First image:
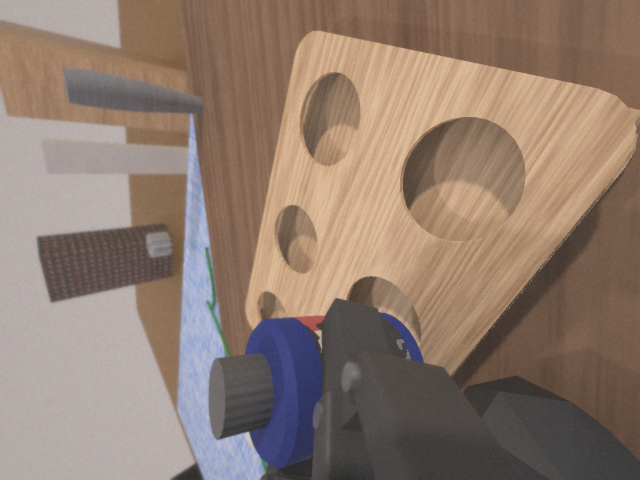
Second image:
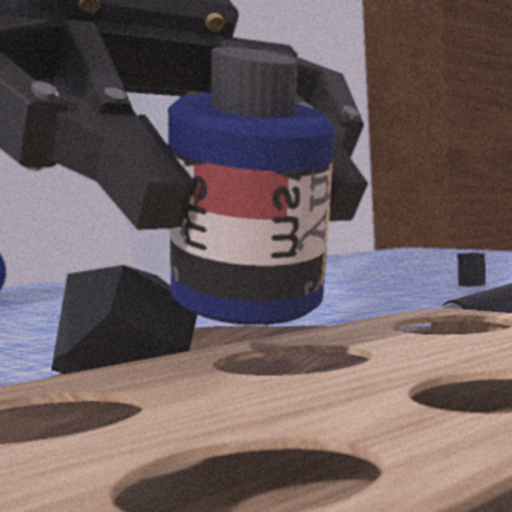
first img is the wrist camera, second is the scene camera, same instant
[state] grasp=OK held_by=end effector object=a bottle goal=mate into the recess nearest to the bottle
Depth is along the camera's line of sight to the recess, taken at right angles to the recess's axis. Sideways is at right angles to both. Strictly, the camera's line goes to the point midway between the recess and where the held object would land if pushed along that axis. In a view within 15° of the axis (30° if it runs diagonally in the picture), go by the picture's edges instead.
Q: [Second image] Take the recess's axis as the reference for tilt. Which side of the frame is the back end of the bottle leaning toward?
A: Right
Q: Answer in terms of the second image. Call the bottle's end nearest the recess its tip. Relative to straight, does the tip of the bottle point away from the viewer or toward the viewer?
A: away
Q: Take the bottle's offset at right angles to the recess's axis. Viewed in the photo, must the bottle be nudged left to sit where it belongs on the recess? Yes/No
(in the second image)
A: No
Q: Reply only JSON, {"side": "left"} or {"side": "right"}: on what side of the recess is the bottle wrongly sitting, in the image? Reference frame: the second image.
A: {"side": "left"}
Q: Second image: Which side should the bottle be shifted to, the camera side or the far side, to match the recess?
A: The camera side, 12.5 mm.
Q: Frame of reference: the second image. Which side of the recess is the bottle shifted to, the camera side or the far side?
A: The far side, 12.5 mm.
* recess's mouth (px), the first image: (379, 320)
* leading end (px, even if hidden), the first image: (387, 364)
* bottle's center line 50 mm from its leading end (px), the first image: (254, 389)
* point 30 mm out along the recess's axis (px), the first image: (328, 348)
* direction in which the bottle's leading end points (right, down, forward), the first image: [0.85, 0.08, 0.52]
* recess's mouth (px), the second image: (294, 359)
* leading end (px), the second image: (249, 298)
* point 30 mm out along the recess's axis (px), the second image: (286, 239)
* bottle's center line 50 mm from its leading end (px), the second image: (254, 101)
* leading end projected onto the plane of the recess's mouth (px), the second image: (253, 352)
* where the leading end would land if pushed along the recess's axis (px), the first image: (408, 349)
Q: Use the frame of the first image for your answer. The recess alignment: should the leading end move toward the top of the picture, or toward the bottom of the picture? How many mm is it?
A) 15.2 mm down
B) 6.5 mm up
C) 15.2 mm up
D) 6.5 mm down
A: C
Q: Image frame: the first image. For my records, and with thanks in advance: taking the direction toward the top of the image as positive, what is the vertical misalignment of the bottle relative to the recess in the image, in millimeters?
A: -15.2 mm
